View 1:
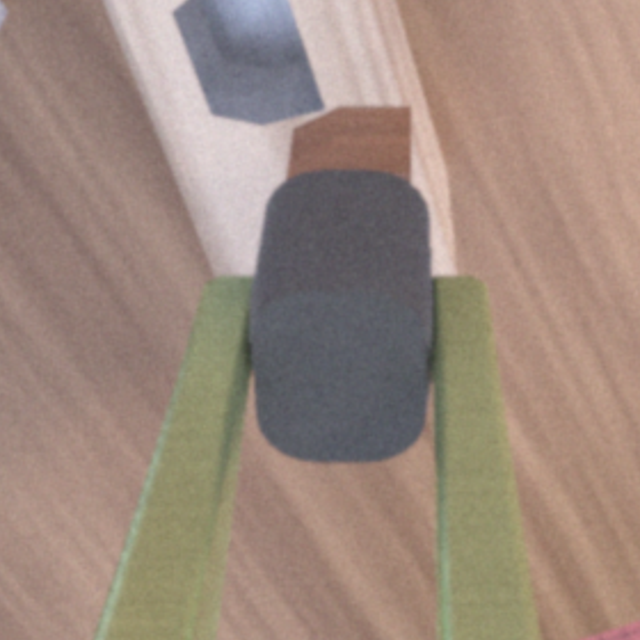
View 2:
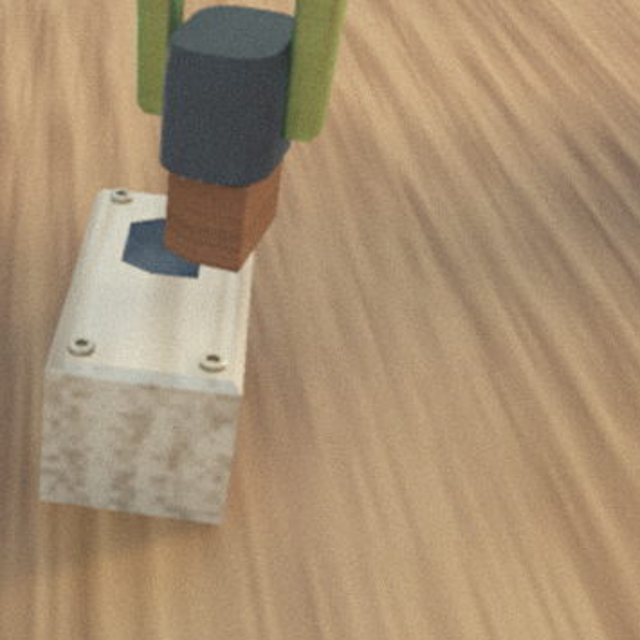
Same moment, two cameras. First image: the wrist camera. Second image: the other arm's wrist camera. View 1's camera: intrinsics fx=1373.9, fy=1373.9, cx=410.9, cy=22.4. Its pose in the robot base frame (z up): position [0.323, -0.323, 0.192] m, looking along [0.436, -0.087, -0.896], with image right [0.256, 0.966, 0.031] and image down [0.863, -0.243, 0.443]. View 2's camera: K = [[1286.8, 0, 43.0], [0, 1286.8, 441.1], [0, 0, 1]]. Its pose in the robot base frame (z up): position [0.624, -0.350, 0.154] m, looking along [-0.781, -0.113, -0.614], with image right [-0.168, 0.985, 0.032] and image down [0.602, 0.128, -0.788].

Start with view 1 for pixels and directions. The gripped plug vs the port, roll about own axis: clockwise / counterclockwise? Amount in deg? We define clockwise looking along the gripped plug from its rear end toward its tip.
clockwise, 15°
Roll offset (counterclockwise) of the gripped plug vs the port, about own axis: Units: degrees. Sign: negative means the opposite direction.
-15
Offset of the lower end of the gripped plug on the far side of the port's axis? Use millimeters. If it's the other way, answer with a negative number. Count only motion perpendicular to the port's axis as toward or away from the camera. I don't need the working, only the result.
11.3
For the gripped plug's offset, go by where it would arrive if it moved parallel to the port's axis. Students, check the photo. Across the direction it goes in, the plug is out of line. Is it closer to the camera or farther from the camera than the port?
Farther
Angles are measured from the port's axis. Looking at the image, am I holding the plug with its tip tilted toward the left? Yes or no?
No
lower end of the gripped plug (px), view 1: (353, 180)
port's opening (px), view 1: (246, 51)
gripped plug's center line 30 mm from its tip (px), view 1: (343, 333)
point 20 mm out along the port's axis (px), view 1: (233, 129)
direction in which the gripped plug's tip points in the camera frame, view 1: [0.00, -0.45, 0.89]
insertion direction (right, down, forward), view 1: [-0.03, -0.44, 0.90]
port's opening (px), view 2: (164, 245)
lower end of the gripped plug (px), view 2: (217, 236)
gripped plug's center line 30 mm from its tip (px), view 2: (232, 75)
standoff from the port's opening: 11.8 mm
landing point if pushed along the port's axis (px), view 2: (210, 293)
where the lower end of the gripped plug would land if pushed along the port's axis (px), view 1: (354, 133)
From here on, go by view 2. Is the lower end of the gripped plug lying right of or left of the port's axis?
right
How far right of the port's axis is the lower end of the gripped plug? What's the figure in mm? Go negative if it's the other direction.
9.8
